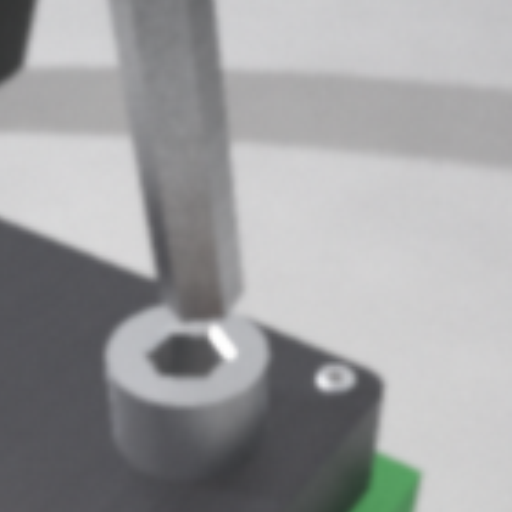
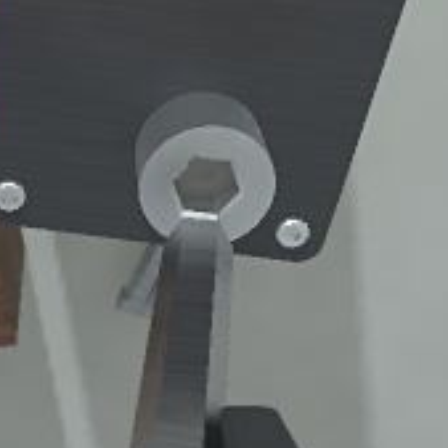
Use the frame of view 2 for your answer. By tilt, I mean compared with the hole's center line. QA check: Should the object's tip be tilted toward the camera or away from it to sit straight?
The tip should be tilted 3° toward the camera.
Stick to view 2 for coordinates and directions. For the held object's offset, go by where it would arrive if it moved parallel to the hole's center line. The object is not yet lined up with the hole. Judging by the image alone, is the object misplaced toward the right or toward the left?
Toward the left
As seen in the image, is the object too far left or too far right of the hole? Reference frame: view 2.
Too far left
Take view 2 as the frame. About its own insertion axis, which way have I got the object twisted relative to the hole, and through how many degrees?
Counterclockwise, through 7 degrees.
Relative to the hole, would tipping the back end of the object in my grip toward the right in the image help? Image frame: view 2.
Yes
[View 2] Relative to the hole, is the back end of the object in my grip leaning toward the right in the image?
No
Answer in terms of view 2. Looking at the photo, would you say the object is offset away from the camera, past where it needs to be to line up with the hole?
Yes
